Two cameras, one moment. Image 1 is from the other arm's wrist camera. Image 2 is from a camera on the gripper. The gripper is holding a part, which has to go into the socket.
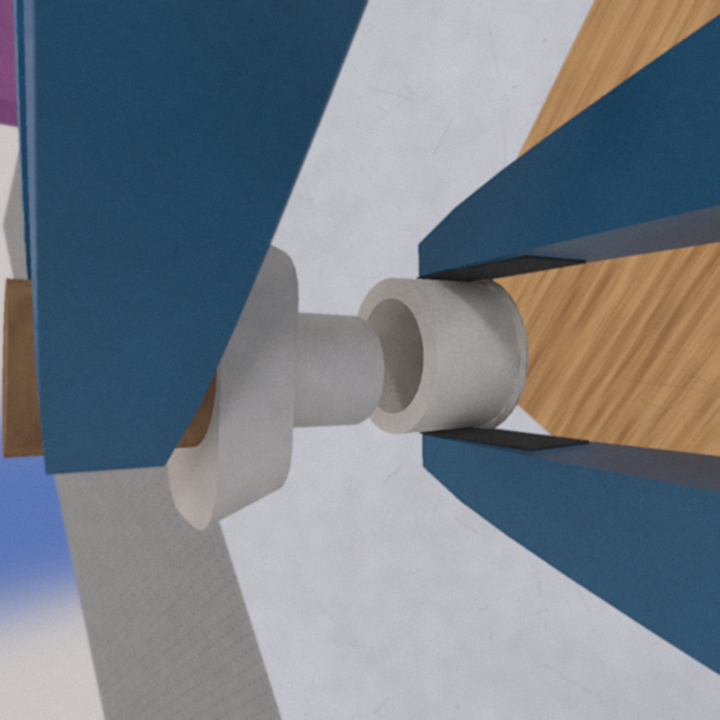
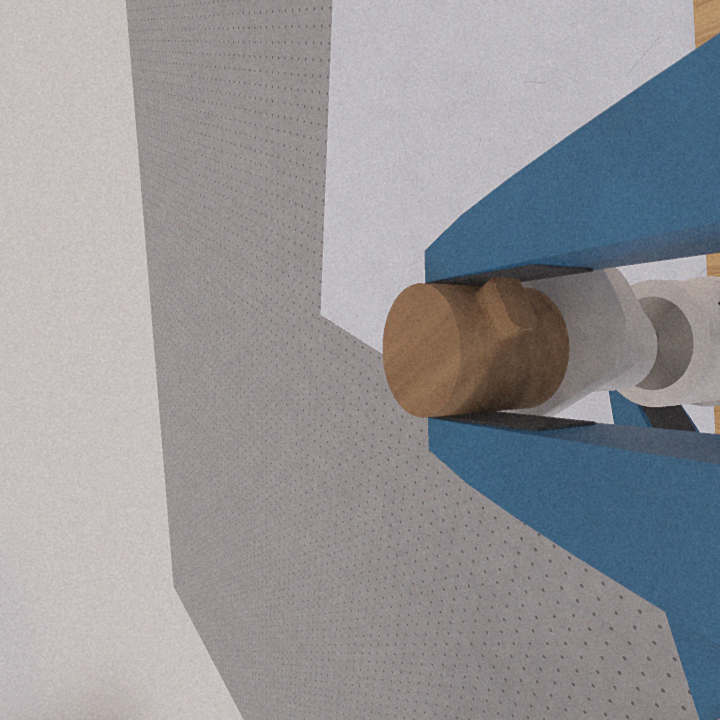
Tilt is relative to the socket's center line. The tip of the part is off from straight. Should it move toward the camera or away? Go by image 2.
toward
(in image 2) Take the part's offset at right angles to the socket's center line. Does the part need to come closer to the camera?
Yes.
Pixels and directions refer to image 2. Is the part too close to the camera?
No.
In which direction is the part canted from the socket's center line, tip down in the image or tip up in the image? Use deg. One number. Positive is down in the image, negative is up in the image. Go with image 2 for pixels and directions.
+0.6
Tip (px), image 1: (356, 370)
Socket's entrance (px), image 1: (389, 356)
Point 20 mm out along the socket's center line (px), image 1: (308, 357)
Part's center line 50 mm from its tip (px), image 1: (114, 368)
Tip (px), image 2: (619, 345)
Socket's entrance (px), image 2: (649, 343)
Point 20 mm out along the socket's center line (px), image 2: (598, 345)
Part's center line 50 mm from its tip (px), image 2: (477, 349)
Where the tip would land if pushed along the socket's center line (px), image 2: (639, 345)
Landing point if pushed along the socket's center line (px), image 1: (386, 369)
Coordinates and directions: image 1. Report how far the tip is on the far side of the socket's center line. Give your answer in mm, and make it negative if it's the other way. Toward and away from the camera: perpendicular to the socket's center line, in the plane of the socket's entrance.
+1.5
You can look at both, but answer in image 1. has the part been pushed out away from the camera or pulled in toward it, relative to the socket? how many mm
pushed out away from the camera, 1.5 mm
